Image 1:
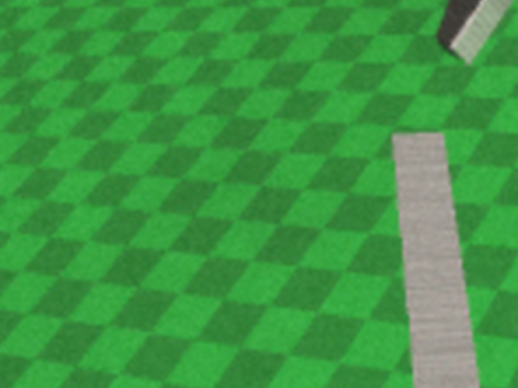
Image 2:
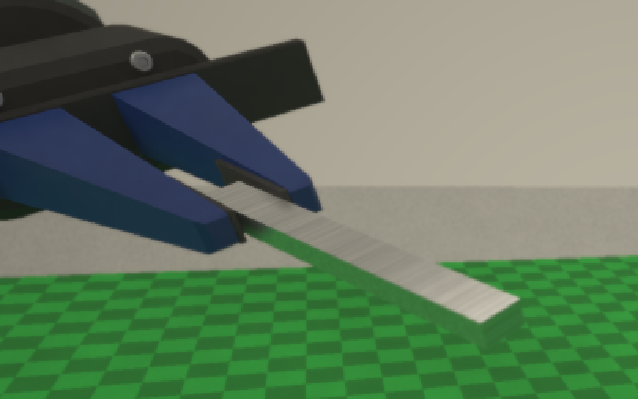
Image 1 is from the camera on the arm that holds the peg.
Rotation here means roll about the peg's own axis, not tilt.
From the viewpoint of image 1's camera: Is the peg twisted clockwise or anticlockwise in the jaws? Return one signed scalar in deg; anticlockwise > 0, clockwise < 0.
0
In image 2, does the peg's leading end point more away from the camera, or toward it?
Toward
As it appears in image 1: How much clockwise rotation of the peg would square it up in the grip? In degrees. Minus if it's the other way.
0
